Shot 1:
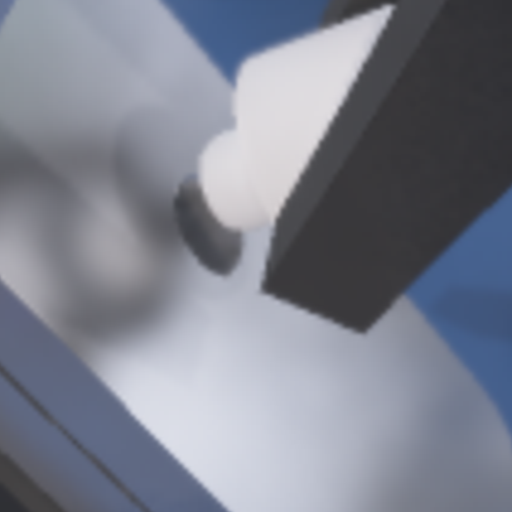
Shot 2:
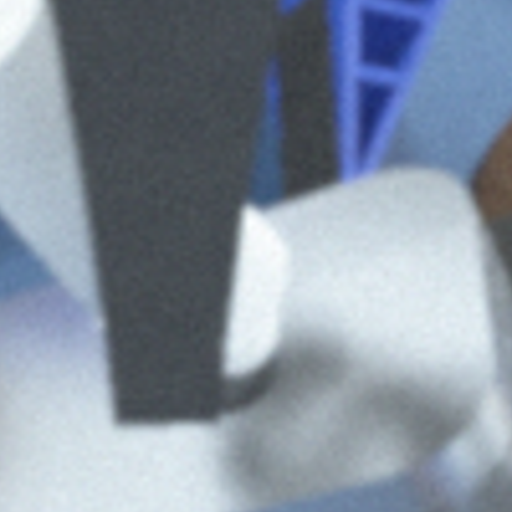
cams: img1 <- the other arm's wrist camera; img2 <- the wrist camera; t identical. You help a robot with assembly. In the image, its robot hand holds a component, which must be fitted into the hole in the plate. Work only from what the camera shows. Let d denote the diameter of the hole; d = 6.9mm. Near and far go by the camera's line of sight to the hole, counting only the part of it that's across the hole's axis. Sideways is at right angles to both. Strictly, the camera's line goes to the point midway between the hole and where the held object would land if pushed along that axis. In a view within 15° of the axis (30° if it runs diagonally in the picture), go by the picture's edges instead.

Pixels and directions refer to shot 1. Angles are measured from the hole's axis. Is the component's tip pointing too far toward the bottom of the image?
No

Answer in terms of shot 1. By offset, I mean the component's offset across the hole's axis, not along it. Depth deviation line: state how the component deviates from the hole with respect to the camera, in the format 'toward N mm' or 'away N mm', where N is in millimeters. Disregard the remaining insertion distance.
toward 1 mm

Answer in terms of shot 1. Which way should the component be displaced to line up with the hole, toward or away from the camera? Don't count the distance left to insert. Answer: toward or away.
away

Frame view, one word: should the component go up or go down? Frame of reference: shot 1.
down

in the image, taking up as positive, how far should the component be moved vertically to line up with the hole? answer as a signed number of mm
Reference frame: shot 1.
-2 mm

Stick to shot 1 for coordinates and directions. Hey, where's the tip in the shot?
(223, 188)

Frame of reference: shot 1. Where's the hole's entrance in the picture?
(210, 226)

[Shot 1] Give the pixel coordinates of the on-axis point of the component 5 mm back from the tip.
(288, 162)

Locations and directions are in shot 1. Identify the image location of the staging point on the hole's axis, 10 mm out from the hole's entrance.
(329, 166)

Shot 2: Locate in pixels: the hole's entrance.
(235, 377)

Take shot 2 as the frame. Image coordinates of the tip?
(244, 343)

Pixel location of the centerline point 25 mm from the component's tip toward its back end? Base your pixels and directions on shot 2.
(39, 118)

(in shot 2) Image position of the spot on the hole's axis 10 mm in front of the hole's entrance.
(175, 291)

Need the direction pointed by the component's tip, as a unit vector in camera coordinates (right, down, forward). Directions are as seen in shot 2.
[0.54, 0.61, 0.58]

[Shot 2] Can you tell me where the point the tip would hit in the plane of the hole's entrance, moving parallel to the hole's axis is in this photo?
(261, 368)

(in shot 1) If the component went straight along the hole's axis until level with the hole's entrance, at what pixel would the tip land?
(190, 206)
